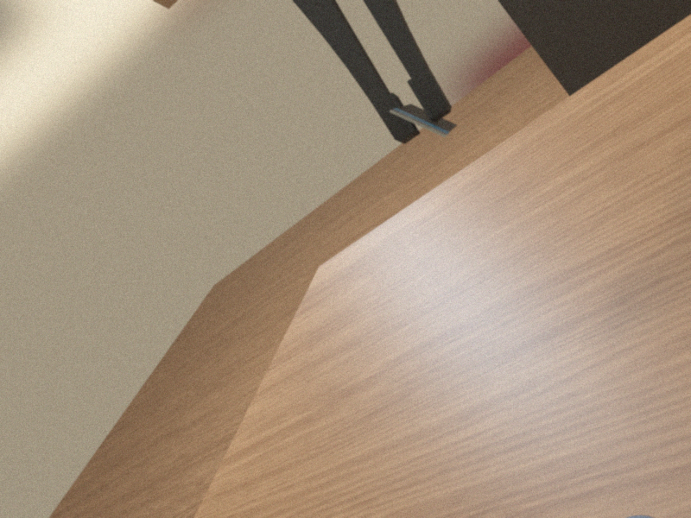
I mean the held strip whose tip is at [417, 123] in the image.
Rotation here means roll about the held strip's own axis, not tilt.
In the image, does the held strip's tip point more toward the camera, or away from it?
toward

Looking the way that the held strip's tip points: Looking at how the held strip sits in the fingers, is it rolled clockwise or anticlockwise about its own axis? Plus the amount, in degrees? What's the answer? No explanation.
clockwise, 31 degrees

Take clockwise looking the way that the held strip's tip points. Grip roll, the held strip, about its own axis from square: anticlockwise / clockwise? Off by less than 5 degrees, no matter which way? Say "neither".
clockwise

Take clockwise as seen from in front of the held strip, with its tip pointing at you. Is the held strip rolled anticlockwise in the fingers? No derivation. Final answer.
yes

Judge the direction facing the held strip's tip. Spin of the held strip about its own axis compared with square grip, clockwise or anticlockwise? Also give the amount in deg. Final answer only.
anticlockwise, 31 degrees
